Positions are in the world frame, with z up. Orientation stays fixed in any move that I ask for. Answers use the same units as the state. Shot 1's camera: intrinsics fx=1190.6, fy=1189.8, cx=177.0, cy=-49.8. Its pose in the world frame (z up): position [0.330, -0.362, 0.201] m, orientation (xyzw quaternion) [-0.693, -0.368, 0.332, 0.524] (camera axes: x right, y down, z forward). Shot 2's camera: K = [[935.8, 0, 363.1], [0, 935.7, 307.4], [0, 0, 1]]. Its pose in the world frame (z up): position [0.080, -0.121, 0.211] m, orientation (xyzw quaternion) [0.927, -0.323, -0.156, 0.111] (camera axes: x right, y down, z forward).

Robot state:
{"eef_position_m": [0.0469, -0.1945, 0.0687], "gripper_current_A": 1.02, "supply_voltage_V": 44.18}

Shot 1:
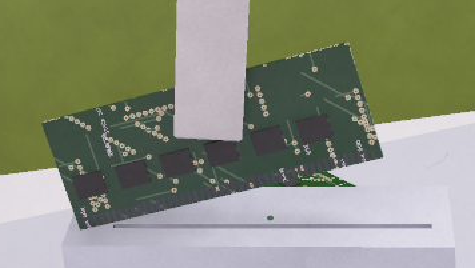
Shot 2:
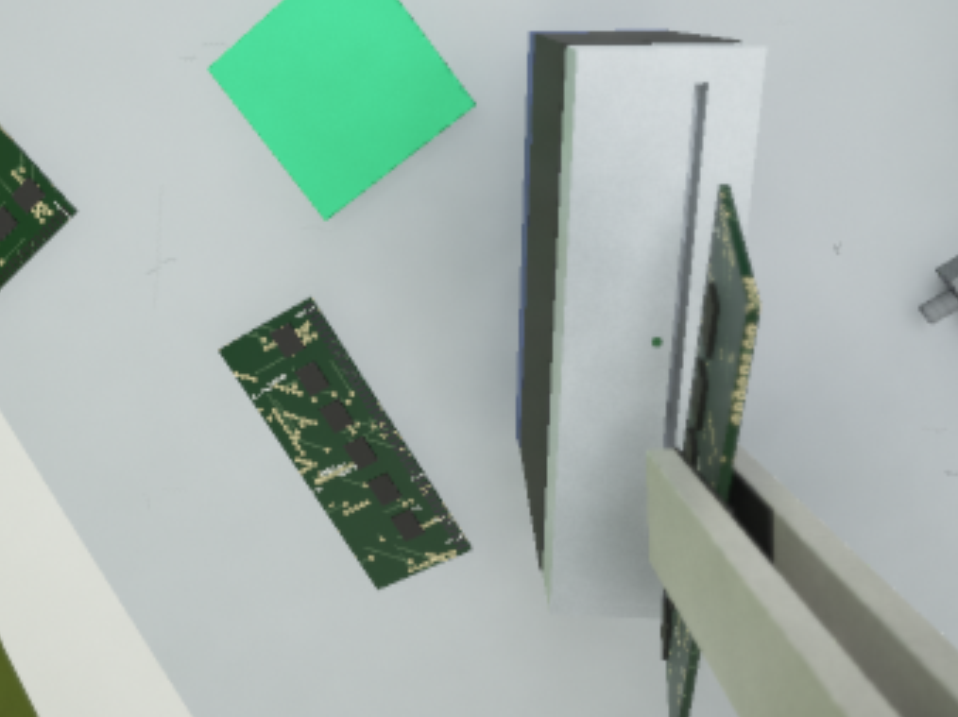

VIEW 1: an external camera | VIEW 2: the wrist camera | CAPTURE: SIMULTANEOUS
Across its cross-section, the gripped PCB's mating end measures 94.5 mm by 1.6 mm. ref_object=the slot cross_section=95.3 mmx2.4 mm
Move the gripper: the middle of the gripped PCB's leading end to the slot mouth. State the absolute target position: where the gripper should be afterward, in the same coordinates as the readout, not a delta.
[0.0526, -0.1843, 0.0574]
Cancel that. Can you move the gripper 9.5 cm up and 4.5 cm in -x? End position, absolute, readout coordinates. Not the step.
[0.0019, -0.1945, 0.1637]
